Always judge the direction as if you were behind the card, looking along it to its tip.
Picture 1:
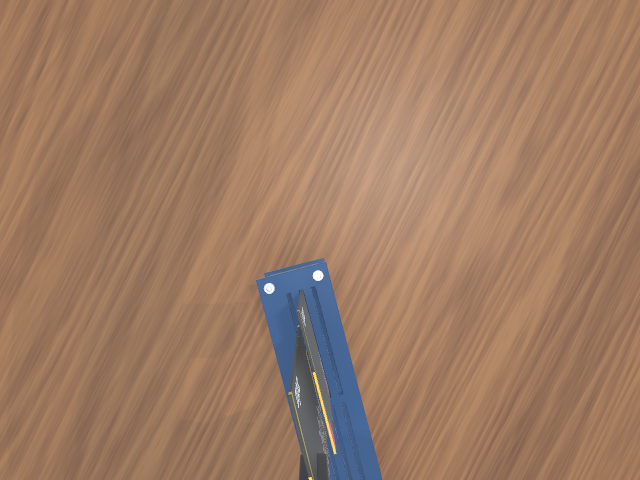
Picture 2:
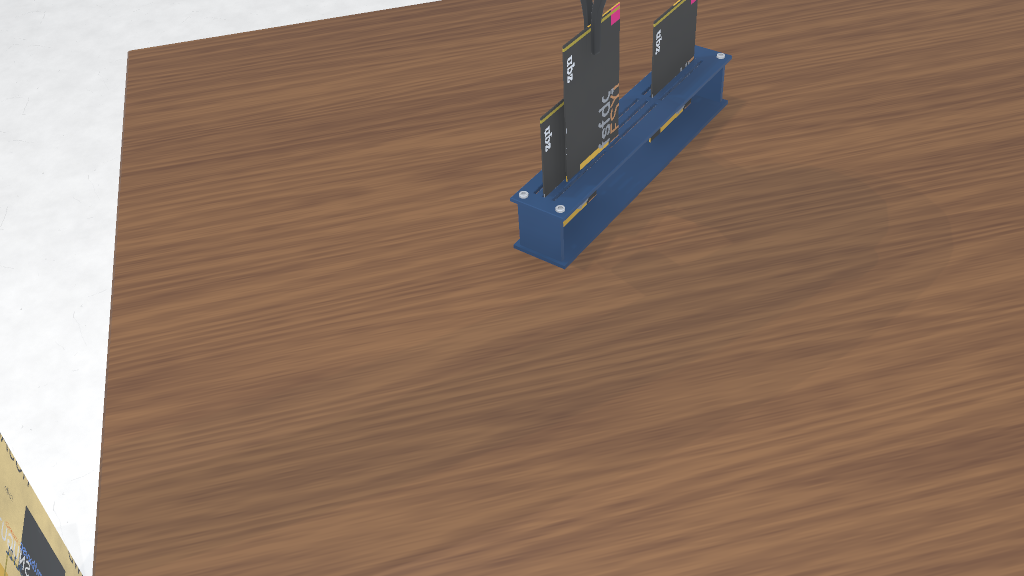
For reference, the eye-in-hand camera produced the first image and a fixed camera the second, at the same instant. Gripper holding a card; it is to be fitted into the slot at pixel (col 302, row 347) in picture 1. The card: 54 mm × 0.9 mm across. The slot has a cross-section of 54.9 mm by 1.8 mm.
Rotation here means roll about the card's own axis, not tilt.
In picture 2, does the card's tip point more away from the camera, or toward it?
Away

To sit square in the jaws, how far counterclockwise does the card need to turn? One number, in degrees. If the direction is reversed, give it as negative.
-13.0
